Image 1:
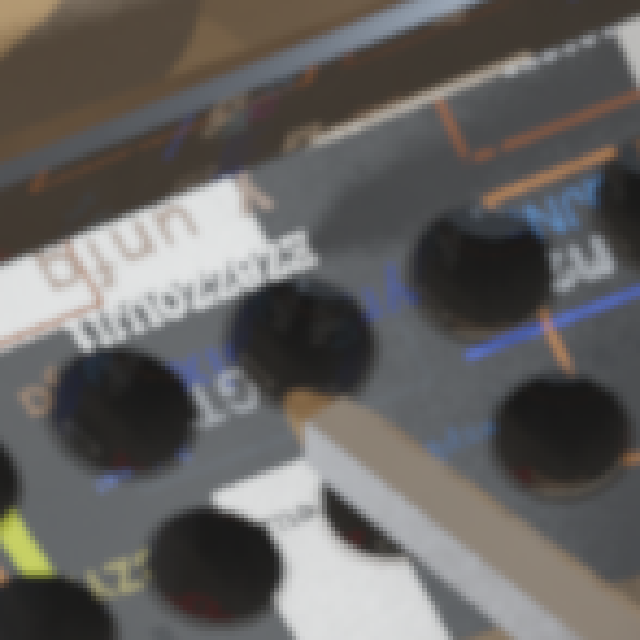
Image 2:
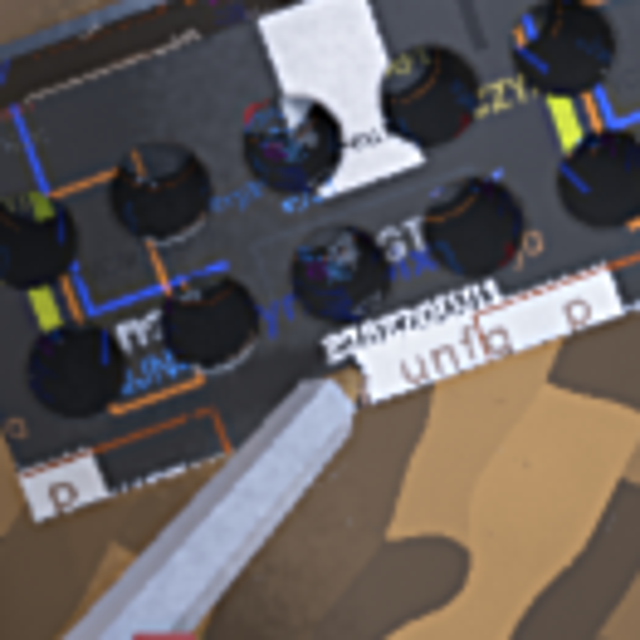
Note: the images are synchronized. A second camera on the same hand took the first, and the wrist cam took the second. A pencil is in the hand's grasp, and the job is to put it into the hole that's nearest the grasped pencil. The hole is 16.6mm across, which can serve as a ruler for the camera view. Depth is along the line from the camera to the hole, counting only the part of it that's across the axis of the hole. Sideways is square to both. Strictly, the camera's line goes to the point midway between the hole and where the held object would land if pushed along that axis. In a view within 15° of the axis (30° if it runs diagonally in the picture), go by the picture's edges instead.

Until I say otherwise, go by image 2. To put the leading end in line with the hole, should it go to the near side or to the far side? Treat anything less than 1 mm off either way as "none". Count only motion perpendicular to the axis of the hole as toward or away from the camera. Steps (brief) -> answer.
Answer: Image 2: leading end at (361, 366), hole at (342, 277)
Image 1: leading end at (282, 392), hole at (300, 345)
Let g be the gap along the axis, d the offset away from image 2's camera, and s the offset to the right in image 2
s ≈ -2.7 mm
In image 2 it looks 12.3 mm out along the axis: 0.41 g + 0.91 d + 0.01 s = 12.3
In image 1 it looks 5.3 mm out along the axis: 0.43 g - 0.65 d + 0.62 s = 5.3
Solving: g = 21.8 mm, d = 3.7 mm
Answer: Near side
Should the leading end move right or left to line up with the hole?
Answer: Right
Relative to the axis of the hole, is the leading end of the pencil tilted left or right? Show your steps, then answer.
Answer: Leading end at (361, 366)
50 mm back along its center line: (209, 542)
If it were straight, that would be at (446, 574)
The difference has a component of 211.0 px left
At about 8.66 px/mm, that's 211.0 / 8.66 = 24.4 mm
Its back end leans asin(24.4 / 50) = 29° that way, so its leading end points right
Answer: Right
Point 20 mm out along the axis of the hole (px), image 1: (279, 422)
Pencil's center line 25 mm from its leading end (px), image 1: (390, 477)
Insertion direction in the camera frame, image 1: [-0.11, -0.47, 0.88]
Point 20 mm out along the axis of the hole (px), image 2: (366, 332)
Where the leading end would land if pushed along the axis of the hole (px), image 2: (335, 304)
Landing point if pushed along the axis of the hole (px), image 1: (305, 311)
